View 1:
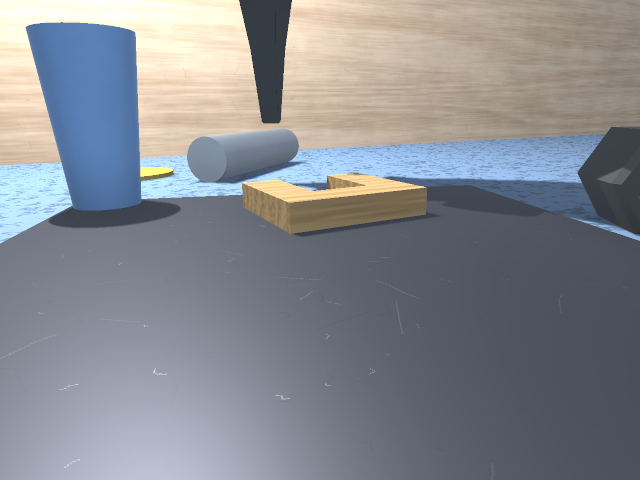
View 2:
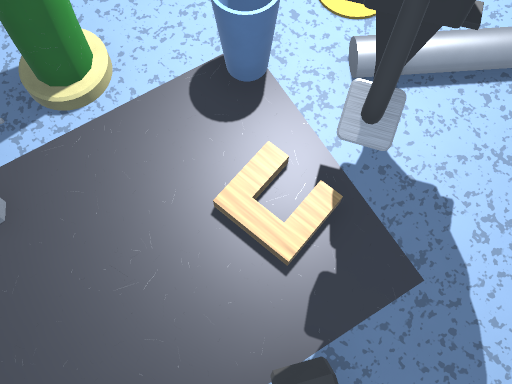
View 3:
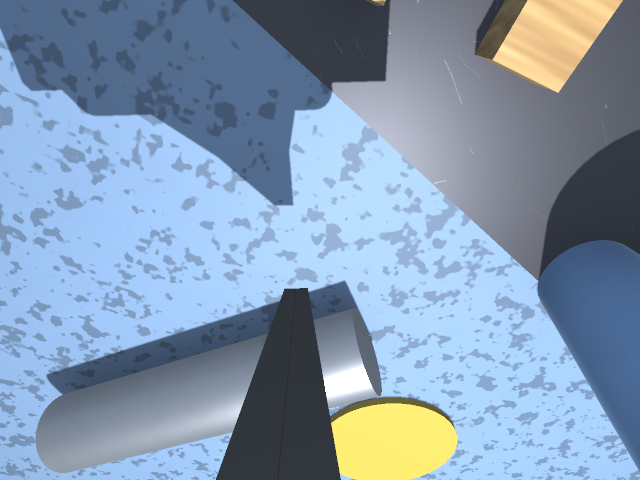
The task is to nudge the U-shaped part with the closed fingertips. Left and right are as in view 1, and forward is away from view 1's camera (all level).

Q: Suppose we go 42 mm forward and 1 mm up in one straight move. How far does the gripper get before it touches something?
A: All the way
